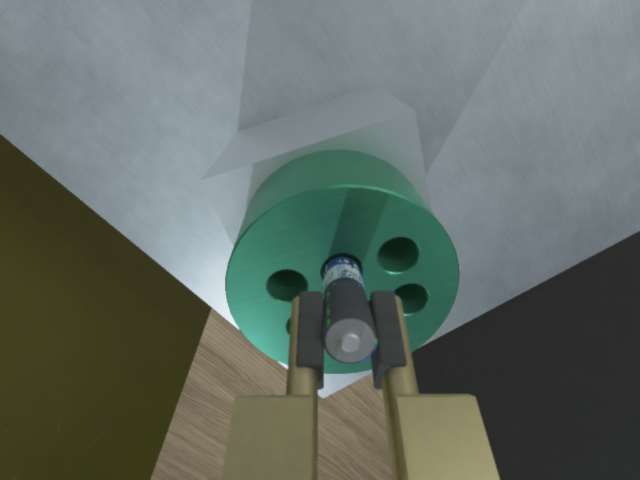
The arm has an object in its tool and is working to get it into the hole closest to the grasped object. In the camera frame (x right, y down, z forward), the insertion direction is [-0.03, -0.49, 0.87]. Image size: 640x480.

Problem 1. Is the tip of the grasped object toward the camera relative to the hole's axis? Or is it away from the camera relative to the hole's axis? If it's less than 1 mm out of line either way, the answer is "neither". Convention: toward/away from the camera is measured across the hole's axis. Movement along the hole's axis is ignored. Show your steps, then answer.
Leading end at (341,273), hole at (341,271)
Gap along the axis ≈ 1.7 mm
Pushed straight in, it lands at (341,271)
Its miss has a component of 0.2 px toward the camera
Scale that way ≈ 2.05 px/mm
Offset = 0.2 / 2.05 = 0.1 mm
=> neither
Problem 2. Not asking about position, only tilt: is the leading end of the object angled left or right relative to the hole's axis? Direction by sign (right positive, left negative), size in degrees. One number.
0
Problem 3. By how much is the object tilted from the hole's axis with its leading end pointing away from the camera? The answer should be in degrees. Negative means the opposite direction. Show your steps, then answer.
If it were straight, the object would be seen about 35° from end-on
It's seen about 21° from end-on
Its tail end leans 35 - 21 = 14° toward the camera, so its leading end points away from the camera
=> 14
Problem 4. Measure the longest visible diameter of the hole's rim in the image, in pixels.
41 px
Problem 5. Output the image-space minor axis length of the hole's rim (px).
34 px
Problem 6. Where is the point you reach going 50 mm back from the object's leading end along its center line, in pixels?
(350,341)
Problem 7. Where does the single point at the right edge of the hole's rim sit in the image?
(362,268)
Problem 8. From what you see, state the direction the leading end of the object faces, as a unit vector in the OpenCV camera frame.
[0.02, -0.26, 0.97]
